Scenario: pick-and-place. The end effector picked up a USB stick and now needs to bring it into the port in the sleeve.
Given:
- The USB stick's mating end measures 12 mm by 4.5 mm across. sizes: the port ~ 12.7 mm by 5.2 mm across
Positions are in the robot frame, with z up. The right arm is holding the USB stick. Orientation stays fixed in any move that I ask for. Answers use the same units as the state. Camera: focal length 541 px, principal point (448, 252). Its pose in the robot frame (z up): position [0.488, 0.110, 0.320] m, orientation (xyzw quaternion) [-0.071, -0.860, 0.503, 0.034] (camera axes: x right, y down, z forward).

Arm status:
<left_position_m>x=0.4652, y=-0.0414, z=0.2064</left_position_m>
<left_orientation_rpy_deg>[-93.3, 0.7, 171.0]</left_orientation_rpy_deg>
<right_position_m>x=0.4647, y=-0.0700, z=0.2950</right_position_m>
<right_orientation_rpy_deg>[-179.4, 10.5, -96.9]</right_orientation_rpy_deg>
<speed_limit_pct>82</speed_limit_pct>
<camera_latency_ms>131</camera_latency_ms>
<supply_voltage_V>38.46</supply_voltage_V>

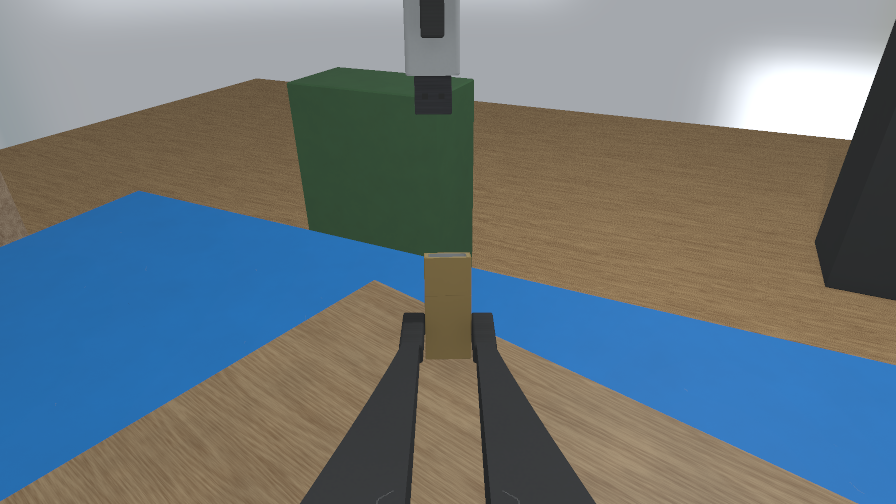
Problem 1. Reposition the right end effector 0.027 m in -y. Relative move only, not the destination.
x=0.0000, y=-0.0270, z=0.0000
